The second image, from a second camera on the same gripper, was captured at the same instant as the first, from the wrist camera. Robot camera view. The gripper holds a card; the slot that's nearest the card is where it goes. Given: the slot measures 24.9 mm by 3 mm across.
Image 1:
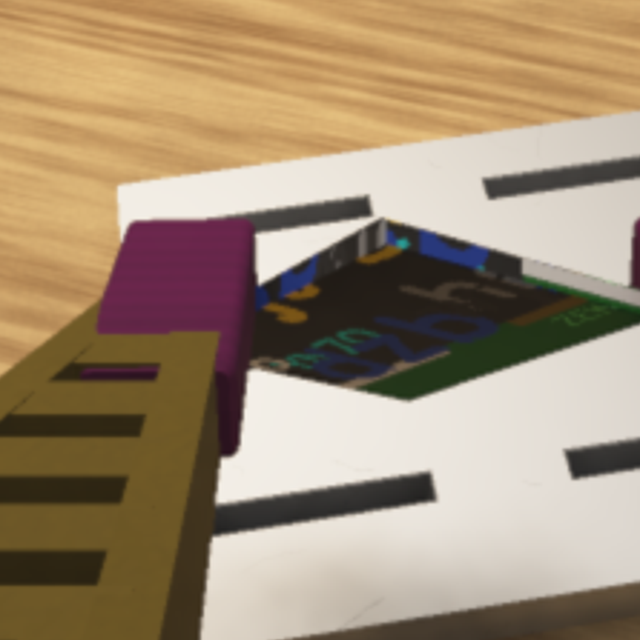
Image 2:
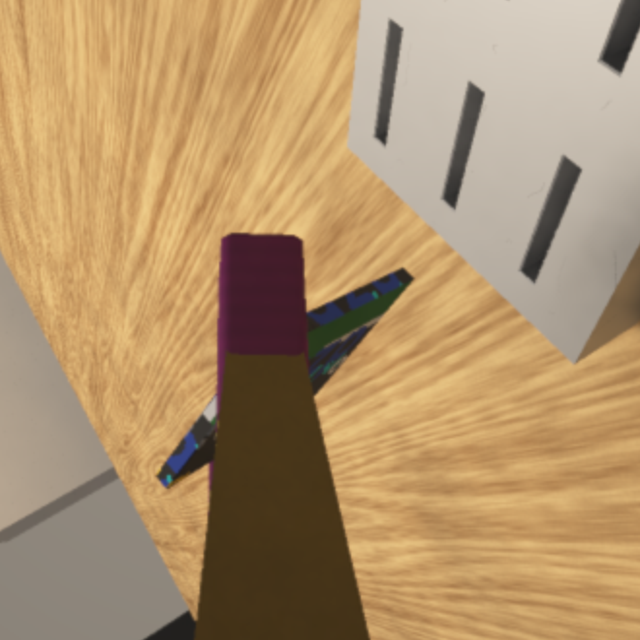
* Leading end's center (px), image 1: x=296, y=367
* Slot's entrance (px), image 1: x=322, y=503
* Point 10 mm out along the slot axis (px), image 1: x=320, y=469
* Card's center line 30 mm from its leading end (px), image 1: x=507, y=277
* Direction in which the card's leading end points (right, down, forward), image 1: [-0.49, 0.43, 0.76]
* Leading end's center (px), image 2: x=357, y=334
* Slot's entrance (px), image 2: x=547, y=225
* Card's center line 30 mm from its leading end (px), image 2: x=220, y=411
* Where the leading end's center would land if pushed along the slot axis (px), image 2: x=541, y=230
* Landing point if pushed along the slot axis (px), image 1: x=307, y=500
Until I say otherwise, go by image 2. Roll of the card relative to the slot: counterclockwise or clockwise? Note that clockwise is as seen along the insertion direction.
Clockwise
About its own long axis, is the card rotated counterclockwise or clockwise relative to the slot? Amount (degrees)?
Clockwise, 9°
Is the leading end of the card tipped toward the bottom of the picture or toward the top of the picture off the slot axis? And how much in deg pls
0°
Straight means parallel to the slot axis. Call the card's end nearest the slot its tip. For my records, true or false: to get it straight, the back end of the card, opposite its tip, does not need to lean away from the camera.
False
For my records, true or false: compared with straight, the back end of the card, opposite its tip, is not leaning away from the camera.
True
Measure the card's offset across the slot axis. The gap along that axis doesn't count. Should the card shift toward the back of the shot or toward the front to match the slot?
Toward the front
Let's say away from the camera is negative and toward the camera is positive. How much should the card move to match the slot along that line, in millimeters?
+1.6 mm
